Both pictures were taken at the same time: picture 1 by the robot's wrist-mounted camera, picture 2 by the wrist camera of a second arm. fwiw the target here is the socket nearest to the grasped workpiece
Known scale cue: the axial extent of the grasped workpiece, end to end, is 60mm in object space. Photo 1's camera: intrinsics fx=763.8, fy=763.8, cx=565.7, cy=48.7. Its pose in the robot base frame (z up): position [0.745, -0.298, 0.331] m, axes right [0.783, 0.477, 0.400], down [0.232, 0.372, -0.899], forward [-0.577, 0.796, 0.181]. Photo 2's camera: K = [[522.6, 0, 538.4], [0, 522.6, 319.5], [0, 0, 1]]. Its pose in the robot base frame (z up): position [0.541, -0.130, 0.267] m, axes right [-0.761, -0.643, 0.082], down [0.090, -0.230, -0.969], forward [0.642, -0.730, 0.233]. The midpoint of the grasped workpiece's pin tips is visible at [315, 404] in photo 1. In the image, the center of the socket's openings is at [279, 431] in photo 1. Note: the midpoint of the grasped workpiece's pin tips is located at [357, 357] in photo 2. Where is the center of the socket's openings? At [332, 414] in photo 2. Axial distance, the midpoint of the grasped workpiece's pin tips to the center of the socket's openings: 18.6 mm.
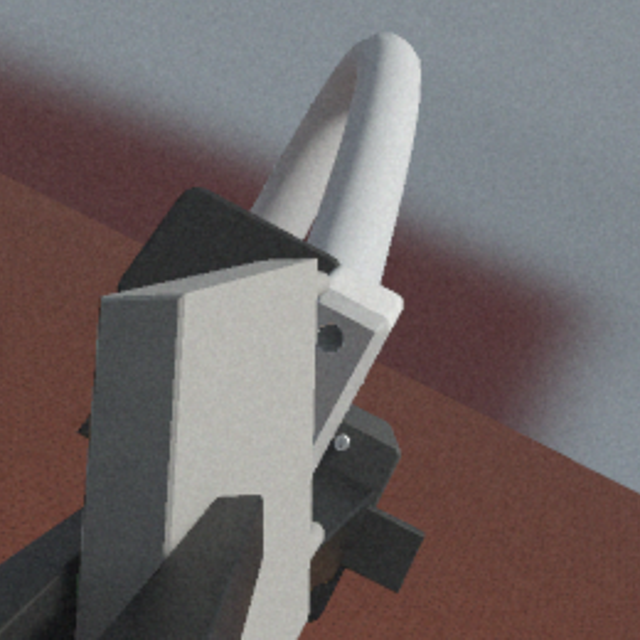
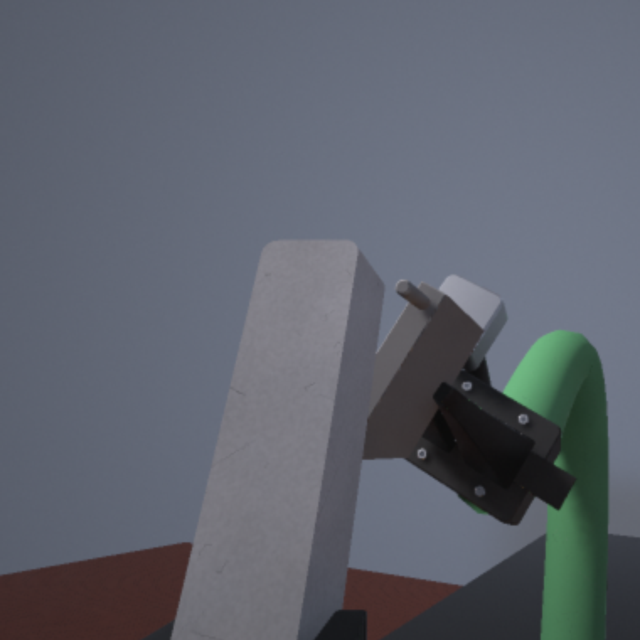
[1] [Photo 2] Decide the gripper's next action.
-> Tilt the grasped workpiece's back end 5 deg to the left and 8 deg toward the bottom of the picture, pivoting on its leading end. Turn it 30 deg clockwise, as seen from its back end. Shift the grasped workpiece 4.2 mm to the right and 16.9 mm toward the bottom of the picture. Then guide it straight in.
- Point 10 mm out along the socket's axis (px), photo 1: [260, 457]
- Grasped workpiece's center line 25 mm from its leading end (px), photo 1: [261, 453]
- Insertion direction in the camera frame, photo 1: [-0.05, 0.03, 1.00]
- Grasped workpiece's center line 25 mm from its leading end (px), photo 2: [398, 373]
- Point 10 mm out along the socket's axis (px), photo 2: [352, 424]
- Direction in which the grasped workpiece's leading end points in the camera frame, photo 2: [-0.13, -0.24, -0.96]
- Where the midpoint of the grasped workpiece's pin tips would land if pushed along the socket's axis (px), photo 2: [323, 330]
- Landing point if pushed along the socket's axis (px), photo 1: [343, 362]
